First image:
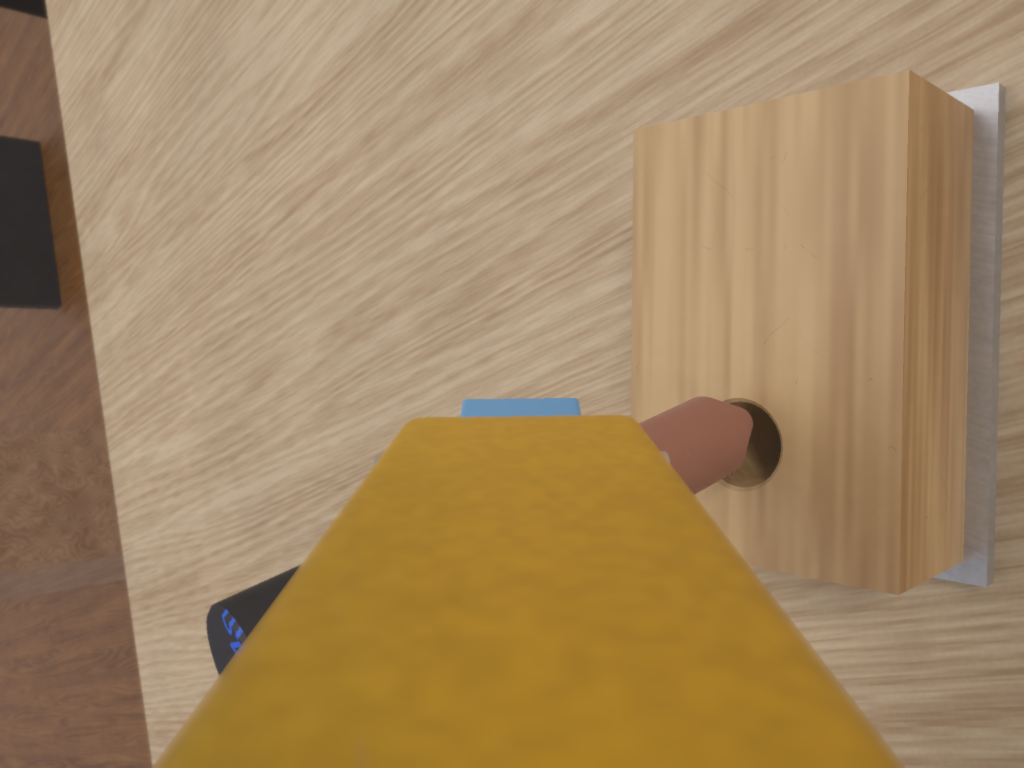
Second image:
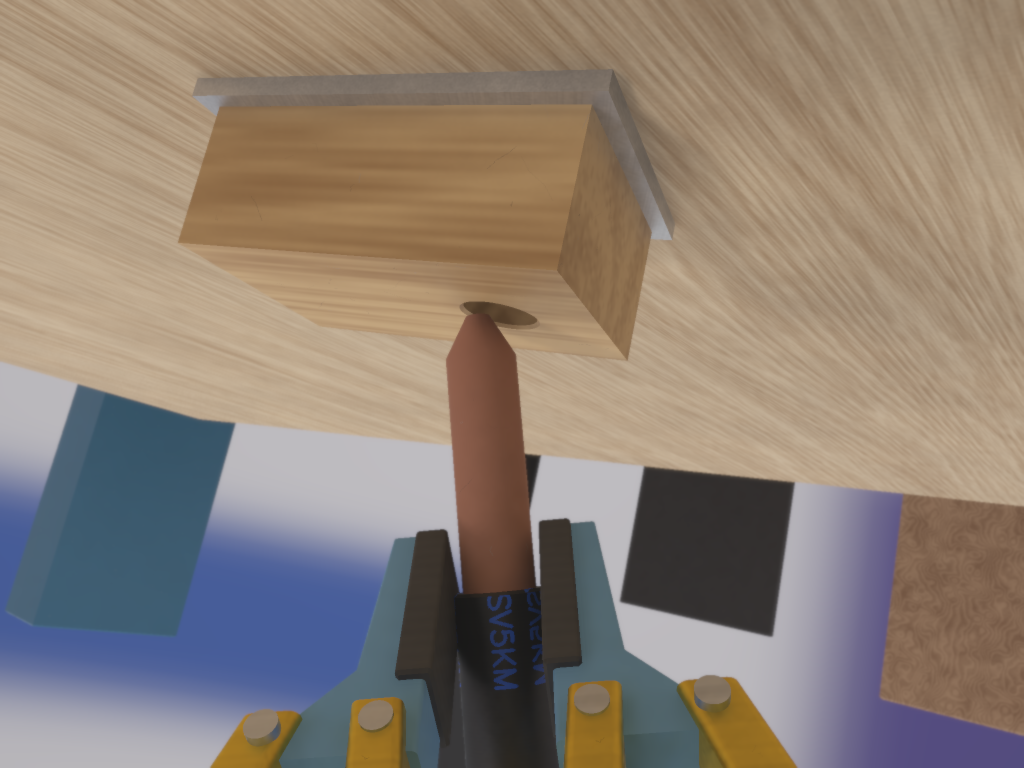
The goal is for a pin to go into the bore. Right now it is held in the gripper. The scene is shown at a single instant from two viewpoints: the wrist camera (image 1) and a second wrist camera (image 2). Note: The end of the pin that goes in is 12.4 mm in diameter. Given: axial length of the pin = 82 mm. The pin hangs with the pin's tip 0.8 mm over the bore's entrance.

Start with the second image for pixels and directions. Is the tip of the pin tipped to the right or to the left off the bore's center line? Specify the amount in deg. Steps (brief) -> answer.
Tip at (477, 316)
50 mm back along its center line: (500, 606)
If it were straight, that would be at (412, 601)
The difference has a component of 87.1 px to the right
At about 6.01 px/mm, that's 87.1 / 6.01 = 14.5 mm
Its rear end leans asin(14.5 / 50) = 17° that way, so its tip points to the left
So: 17° left

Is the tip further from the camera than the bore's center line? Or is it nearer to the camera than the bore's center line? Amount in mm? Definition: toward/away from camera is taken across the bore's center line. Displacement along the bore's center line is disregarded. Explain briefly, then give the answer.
The second image: tip at (477, 316), bore at (499, 315)
The first image: tip at (741, 420), bore at (739, 444)
Let g be the gap along the axis, d the offset away from the second image's camera, and s the offset to the right in the second image
s ≈ -3.8 mm
In the second image it looks 1.0 mm out along the axis: 0.96 g + 0.27 d = 1.0
In the first image it looks -3.6 mm across the axis (down is positive): -0.61 d + 0.79 s = -3.6
Solving: g = 0.8 mm, d = 1.0 mm
So: 1.0 mm further

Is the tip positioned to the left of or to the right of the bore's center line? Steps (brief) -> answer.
Tip at (477, 316), bore at (499, 315)
Gap along the axis ≈ 0.8 mm
Pushed straight in, it lands at (478, 312)
Its miss has a component of 21.2 px to the left
Scale that way ≈ 5.65 px/mm
Offset = 21.2 / 5.65 = 3.8 mm
So: Left
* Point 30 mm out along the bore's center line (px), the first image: (620, 462)
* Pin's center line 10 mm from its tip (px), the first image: (699, 441)
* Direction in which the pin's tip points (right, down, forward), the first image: [0.76, -0.28, 0.59]
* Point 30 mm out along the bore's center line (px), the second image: (462, 482)
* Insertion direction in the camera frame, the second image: [0.21, -0.96, 0.20]
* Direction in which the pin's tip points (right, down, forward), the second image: [-0.09, -0.98, 0.19]
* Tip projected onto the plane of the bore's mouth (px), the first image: (743, 420)
